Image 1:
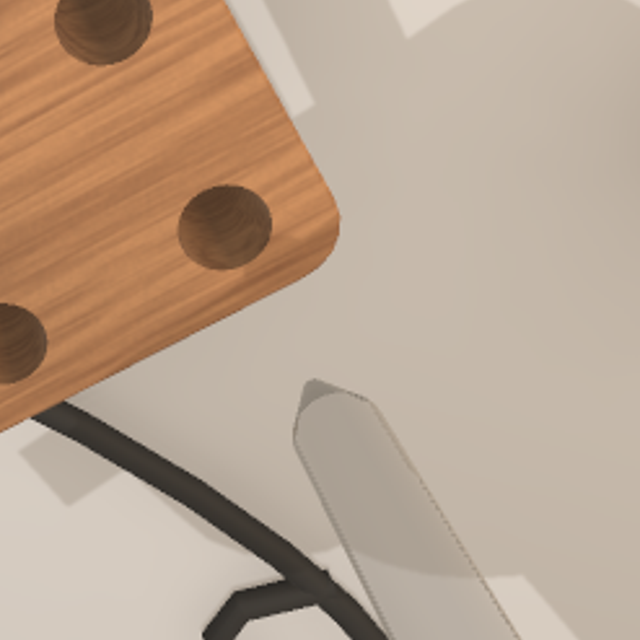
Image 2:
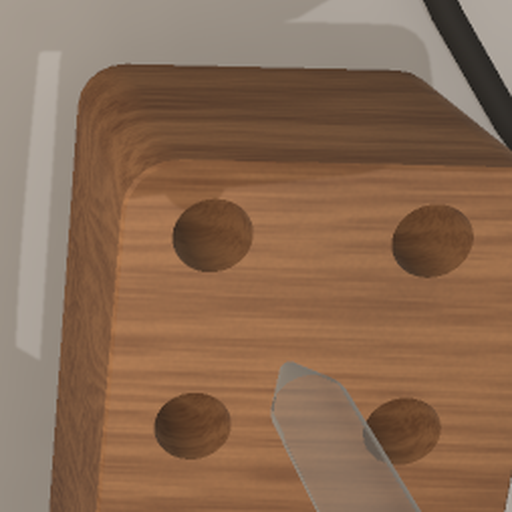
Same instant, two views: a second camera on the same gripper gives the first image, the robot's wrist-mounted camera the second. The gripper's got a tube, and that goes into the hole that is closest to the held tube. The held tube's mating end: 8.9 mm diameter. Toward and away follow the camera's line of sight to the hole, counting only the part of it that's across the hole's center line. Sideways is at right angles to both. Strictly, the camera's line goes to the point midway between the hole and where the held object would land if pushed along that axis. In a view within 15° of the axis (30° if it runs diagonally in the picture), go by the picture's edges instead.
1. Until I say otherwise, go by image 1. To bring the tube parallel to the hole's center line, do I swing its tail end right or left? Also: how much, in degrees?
0°

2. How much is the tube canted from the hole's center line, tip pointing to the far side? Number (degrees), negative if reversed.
1

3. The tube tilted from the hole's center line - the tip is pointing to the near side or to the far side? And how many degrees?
far side, 1°

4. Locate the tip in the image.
(314, 388)

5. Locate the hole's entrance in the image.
(224, 227)

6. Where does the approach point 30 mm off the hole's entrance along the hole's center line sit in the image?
(295, 354)

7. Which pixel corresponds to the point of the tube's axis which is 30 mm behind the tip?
(424, 587)

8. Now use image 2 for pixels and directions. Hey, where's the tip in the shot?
(289, 369)

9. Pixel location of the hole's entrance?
(212, 235)

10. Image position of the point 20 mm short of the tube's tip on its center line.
(348, 477)

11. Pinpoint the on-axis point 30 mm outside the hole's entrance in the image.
(273, 344)

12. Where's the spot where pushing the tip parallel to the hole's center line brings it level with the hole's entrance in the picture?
(213, 234)

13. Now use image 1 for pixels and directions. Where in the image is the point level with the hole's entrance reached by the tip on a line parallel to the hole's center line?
(225, 229)

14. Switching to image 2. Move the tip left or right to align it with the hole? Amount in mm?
left, 0.2 mm
